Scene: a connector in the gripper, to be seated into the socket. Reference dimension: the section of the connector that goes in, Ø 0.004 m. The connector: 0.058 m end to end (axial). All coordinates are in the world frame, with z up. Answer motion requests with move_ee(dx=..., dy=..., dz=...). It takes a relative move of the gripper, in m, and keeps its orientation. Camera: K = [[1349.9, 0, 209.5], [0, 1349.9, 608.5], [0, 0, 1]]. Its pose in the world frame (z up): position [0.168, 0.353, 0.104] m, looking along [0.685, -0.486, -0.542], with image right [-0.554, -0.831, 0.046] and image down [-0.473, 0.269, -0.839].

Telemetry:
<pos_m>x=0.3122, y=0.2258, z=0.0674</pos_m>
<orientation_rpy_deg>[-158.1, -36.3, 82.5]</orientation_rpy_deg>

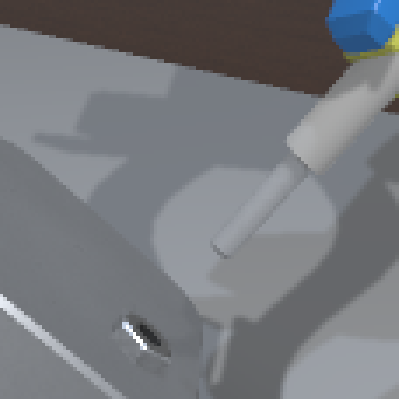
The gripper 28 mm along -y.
move_ee(dx=0.0000, dy=-0.0280, dz=0.0000)

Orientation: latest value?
[-158.1, -36.3, 82.5]
